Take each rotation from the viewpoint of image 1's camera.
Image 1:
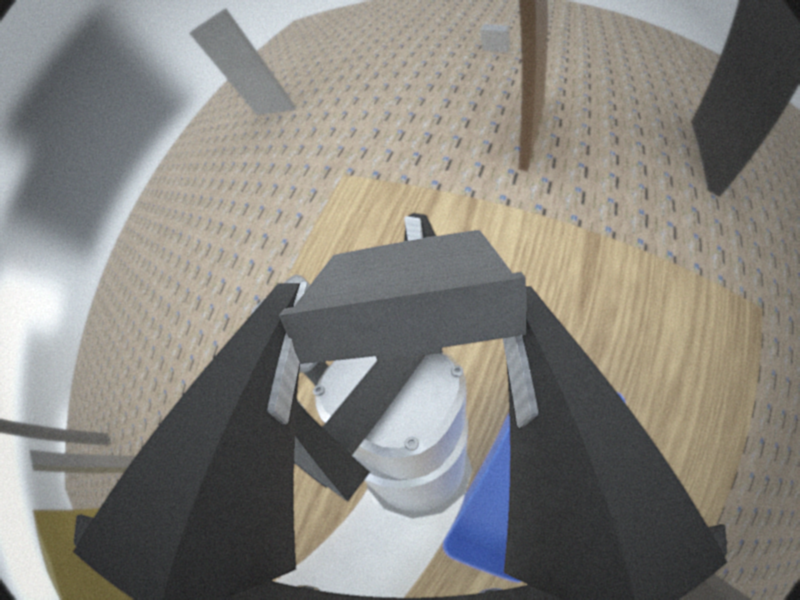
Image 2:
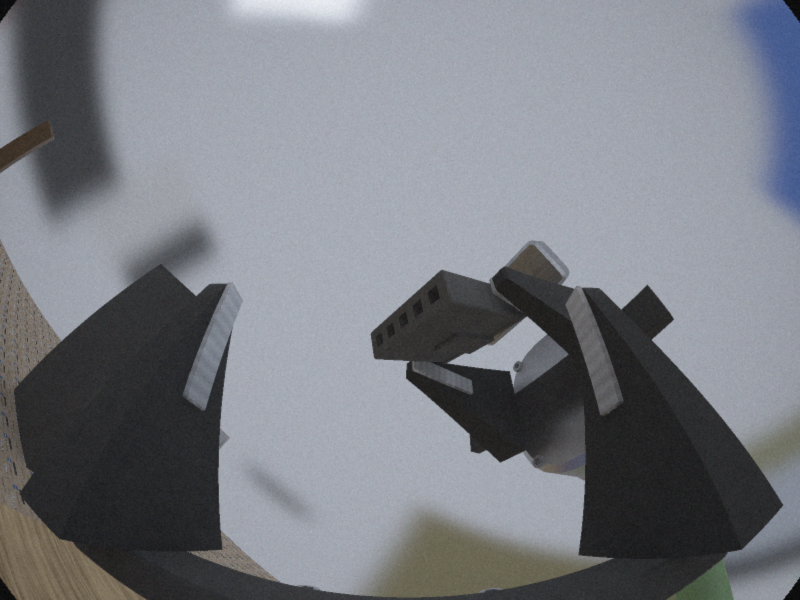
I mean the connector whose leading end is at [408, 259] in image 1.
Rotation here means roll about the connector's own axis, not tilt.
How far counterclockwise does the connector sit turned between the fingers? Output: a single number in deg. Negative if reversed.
11.5
